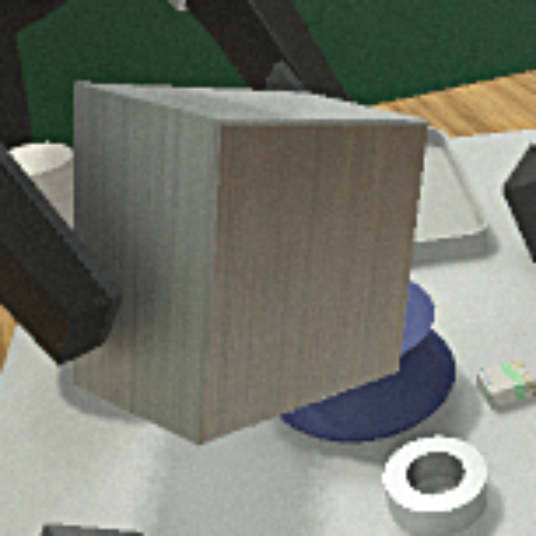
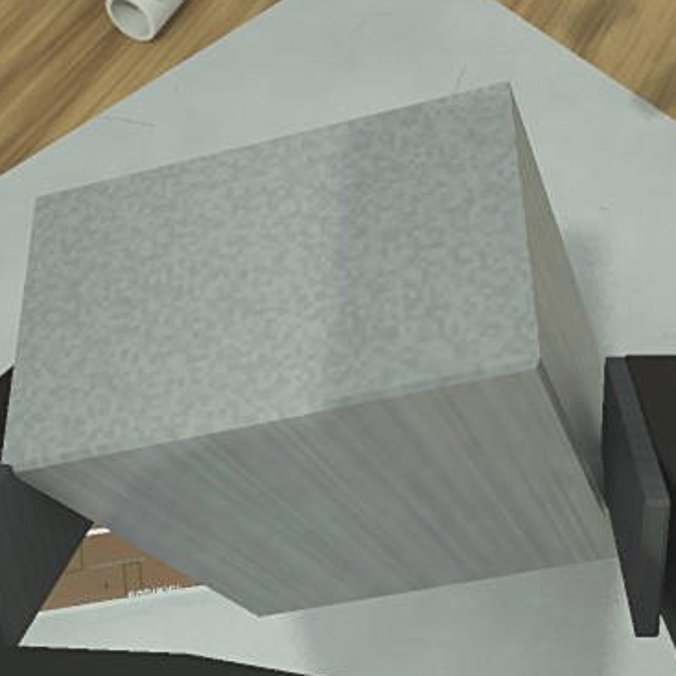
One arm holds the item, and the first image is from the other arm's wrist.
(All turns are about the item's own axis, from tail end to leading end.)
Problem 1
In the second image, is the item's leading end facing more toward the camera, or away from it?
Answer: away

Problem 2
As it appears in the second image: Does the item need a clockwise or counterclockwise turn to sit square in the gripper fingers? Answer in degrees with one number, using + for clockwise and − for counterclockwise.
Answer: 15
